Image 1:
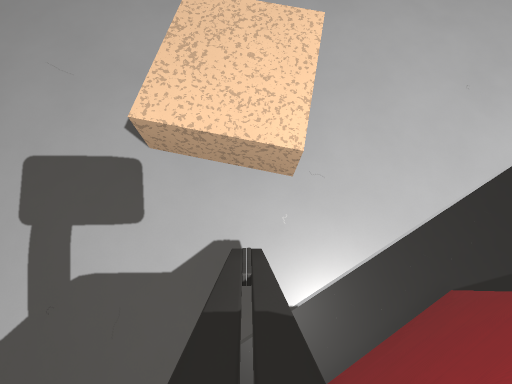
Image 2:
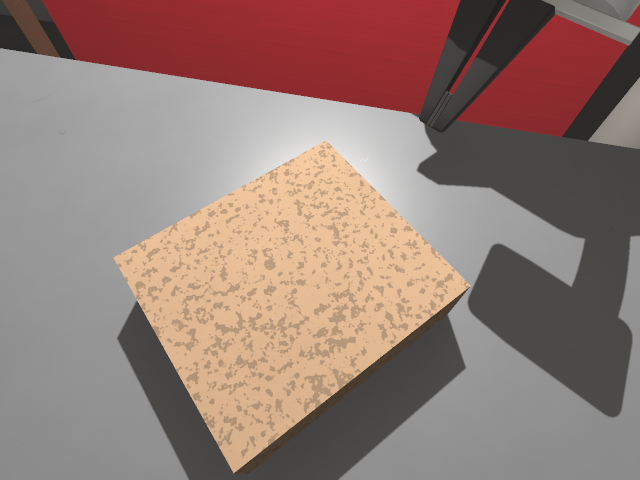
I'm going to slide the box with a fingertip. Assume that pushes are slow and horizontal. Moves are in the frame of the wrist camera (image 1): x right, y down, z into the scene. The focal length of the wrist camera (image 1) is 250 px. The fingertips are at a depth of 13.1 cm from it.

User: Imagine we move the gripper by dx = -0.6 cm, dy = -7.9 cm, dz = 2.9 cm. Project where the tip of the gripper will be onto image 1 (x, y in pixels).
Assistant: [239, 118]

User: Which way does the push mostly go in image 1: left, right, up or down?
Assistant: up

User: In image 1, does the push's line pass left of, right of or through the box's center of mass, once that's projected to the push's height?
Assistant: Through it

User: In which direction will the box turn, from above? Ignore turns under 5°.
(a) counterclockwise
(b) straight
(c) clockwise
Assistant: b
